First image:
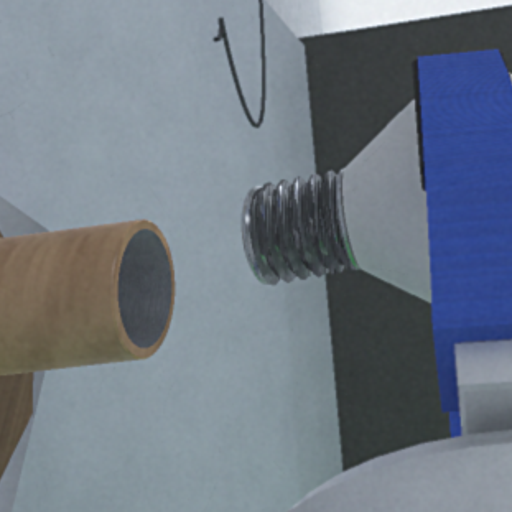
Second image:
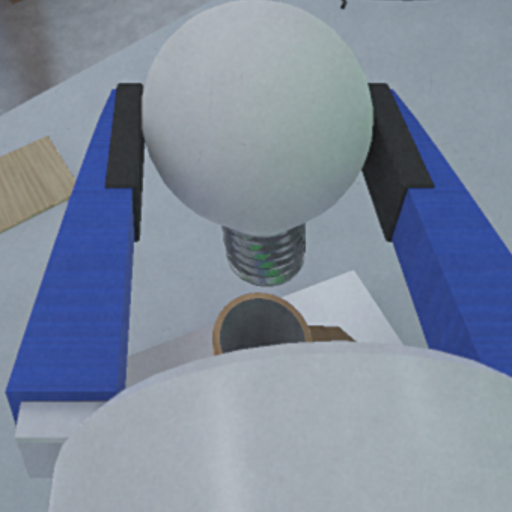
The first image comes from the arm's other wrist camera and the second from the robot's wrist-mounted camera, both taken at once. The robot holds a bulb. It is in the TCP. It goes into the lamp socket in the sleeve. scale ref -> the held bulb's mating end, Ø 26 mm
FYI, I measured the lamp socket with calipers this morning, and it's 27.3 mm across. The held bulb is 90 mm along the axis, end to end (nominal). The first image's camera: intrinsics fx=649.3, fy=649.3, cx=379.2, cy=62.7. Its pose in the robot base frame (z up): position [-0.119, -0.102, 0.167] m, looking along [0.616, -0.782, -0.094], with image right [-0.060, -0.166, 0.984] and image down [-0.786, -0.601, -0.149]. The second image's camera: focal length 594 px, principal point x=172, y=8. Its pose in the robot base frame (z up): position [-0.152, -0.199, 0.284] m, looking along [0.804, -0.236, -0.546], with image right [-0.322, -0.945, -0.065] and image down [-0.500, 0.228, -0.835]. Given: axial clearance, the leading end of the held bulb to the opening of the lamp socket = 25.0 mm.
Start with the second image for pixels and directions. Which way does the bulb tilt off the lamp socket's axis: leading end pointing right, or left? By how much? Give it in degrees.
Right, 4°
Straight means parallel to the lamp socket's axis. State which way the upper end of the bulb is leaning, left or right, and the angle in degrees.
Left, 4 degrees
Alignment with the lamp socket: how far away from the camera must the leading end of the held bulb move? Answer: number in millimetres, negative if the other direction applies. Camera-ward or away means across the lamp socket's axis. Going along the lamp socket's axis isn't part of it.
-14
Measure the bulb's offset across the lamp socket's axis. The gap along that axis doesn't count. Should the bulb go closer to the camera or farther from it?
Closer
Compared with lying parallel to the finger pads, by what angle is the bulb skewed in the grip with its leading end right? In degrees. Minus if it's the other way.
8
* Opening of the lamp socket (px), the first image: x=147, y=286
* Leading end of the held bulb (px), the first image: x=259, y=235
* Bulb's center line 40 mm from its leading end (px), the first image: x=410, y=207
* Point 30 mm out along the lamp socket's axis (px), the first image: x=267, y=272
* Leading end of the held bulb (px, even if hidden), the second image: x=265, y=251
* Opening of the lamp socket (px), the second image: x=262, y=338
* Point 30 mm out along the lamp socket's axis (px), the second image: x=263, y=284
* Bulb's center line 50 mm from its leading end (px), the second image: x=256, y=139
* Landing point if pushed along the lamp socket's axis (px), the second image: x=263, y=296
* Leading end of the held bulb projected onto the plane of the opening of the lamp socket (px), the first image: x=166, y=247
